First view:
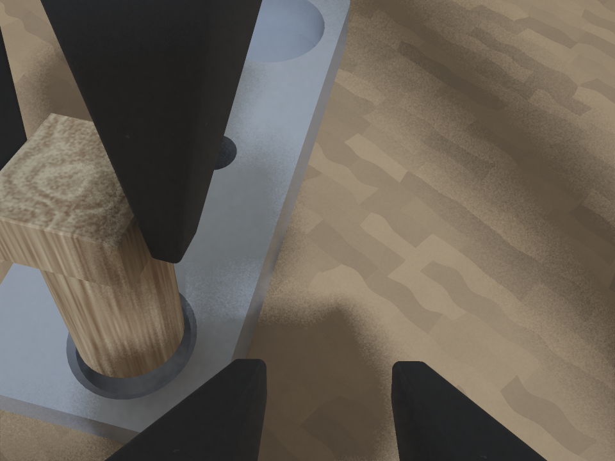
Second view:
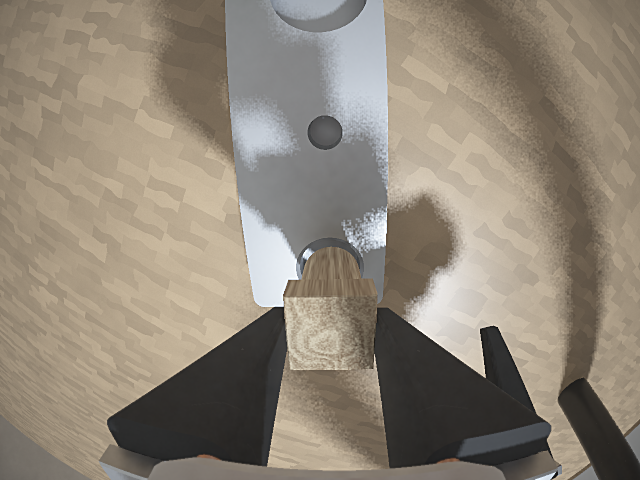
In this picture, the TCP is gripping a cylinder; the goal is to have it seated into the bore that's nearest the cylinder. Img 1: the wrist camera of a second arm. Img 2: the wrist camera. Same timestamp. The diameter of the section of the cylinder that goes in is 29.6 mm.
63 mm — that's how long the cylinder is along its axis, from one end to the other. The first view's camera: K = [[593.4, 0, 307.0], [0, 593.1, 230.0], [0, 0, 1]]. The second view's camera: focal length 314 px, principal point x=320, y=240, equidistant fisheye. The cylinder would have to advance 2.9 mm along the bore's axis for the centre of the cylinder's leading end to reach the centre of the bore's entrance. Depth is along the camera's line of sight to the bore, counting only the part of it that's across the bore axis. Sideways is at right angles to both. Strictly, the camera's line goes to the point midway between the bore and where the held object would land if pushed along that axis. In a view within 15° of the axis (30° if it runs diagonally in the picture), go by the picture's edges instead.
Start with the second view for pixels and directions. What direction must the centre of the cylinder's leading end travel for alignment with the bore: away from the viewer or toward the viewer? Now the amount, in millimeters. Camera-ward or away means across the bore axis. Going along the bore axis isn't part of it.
0 mm

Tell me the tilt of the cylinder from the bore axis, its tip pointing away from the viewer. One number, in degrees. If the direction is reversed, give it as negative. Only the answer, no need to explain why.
8

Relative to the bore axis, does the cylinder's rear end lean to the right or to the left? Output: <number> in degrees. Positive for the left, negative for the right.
0
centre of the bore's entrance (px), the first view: x=132, y=335
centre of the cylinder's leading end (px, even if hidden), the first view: x=132, y=333
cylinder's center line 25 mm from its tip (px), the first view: x=115, y=282
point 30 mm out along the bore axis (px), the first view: x=105, y=287
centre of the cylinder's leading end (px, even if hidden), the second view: x=331, y=272
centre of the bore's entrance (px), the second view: x=330, y=269
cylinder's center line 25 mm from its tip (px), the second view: x=331, y=291
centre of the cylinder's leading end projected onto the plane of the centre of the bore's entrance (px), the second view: x=331, y=269
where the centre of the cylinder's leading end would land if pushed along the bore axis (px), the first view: x=134, y=337
